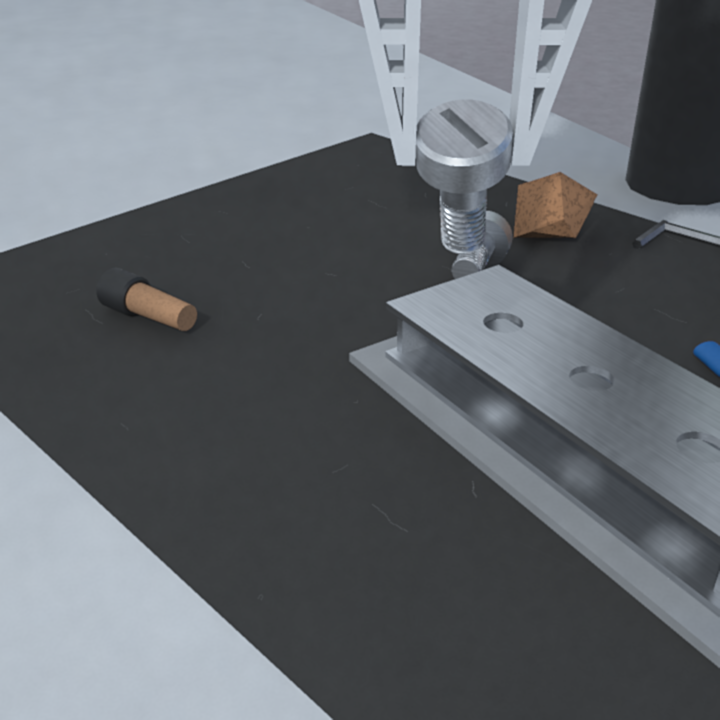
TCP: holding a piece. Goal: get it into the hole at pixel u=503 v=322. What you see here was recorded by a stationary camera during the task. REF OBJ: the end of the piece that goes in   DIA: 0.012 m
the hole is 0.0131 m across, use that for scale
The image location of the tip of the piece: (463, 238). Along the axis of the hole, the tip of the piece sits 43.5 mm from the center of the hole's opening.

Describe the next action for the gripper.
Tilt the piece's back end 23° away from the camera, pivoting on its lower end. Move the piece 13.8 mm right and 32.2 mm away from the camera. Then slide it straight in.
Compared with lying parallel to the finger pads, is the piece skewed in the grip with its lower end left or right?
Right
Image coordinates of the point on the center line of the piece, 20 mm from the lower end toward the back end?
(463, 184)
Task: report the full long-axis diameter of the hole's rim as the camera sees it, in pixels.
40
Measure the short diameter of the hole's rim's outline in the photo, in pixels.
20
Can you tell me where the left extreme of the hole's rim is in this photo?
(483, 320)
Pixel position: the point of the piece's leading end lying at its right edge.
(484, 239)
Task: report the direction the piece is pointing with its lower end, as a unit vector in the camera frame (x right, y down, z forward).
[0.10, 0.56, 0.82]
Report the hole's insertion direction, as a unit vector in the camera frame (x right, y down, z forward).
[0.00, 0.84, 0.54]
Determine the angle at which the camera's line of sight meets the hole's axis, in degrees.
60
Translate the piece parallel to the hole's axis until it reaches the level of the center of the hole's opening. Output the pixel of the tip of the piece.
(453, 373)
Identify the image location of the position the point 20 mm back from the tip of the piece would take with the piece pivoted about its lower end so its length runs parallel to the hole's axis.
(468, 167)
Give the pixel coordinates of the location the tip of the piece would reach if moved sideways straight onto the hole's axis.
(516, 196)
